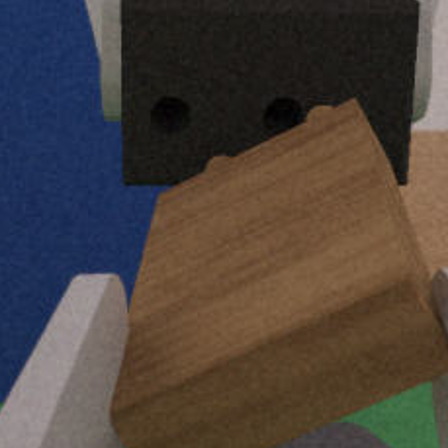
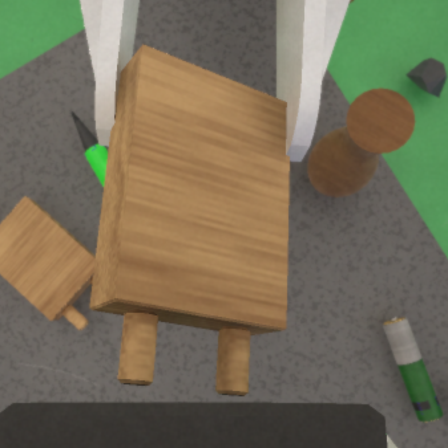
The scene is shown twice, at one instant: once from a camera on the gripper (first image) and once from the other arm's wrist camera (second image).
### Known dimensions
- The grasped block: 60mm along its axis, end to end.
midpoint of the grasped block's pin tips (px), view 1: [272, 145]
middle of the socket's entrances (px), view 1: [227, 116]
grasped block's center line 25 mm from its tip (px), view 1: [274, 217]
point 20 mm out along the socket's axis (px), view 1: [231, 162]
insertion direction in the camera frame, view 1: [-0.05, -0.22, 0.98]
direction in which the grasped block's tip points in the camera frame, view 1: [0.03, -0.25, 0.97]
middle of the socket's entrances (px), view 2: [231, 402]
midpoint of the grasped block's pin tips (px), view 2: [185, 389]
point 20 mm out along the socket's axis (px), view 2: [229, 284]
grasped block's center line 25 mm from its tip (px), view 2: [194, 253]
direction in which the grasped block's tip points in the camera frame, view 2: [-0.08, 0.96, -0.28]
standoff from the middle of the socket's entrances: 2.1 mm
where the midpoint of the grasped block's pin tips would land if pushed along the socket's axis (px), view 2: [185, 402]
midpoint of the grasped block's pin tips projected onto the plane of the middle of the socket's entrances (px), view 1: [271, 140]
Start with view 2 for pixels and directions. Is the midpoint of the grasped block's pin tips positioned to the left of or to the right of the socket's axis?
left
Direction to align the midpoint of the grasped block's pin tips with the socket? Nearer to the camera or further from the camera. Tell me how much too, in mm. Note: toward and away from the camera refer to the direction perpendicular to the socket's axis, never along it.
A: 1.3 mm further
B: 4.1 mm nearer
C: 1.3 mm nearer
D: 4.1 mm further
B
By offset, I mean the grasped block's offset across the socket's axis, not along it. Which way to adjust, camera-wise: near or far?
Near.
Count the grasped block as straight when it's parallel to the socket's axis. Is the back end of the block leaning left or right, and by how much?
Right, 4°
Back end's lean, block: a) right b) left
a
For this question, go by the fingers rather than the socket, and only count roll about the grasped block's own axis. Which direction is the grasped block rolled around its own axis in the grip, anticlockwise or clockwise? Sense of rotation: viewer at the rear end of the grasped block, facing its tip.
anticlockwise
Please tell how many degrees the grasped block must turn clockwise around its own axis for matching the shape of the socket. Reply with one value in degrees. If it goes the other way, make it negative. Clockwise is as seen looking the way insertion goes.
30
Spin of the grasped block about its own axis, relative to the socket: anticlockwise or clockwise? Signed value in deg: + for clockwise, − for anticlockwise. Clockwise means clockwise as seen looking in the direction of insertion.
-30
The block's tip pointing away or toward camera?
toward
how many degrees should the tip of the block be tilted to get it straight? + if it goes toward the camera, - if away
-2°
